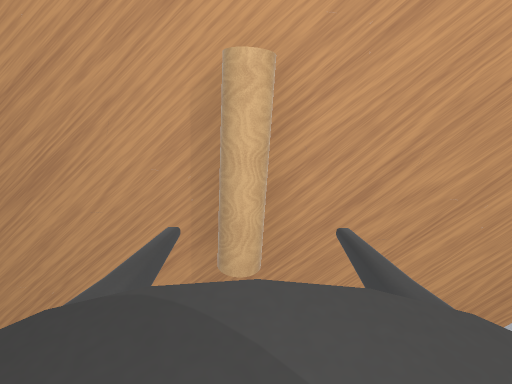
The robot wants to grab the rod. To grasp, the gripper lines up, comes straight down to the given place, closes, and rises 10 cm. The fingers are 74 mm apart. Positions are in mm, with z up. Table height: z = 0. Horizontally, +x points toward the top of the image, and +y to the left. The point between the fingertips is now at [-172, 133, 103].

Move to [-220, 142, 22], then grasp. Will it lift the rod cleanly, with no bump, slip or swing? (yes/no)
yes

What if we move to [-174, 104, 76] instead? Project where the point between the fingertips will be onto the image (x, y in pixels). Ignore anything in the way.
[308, 216]

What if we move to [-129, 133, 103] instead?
[258, 141]

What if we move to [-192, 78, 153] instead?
[433, 360]

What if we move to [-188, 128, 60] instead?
[265, 226]
